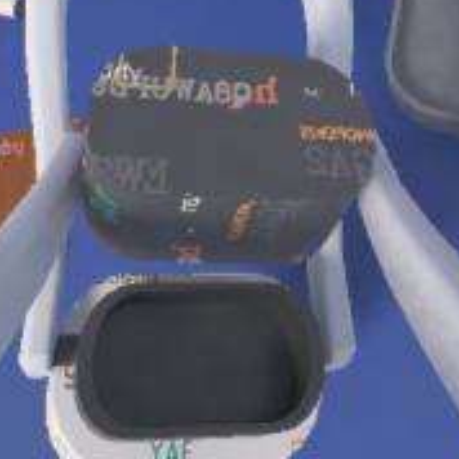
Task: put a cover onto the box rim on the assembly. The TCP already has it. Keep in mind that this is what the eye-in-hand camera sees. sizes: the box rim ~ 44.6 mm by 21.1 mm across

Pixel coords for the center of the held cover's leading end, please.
(211, 188)
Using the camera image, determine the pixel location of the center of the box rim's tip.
(204, 354)
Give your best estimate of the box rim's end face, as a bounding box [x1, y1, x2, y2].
[76, 282, 324, 439]
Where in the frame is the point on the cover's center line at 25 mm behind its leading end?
(232, 122)
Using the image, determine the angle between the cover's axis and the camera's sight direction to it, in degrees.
25 degrees
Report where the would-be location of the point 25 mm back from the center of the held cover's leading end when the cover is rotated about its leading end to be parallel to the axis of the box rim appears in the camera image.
(241, 141)
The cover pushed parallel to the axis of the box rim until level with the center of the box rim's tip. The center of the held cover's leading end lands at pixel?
(203, 203)
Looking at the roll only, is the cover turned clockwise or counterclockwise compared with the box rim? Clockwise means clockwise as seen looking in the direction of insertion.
clockwise
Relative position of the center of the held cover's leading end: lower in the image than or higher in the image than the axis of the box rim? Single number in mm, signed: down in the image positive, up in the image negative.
-24.0
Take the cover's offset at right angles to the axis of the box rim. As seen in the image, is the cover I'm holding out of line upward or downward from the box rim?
upward
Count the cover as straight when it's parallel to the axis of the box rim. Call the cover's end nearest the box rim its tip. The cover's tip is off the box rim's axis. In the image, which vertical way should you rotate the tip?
Up
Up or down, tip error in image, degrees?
Down 7°
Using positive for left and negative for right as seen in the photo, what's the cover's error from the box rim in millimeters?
+1.3 mm
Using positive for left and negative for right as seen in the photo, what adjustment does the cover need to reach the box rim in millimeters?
-1.3 mm
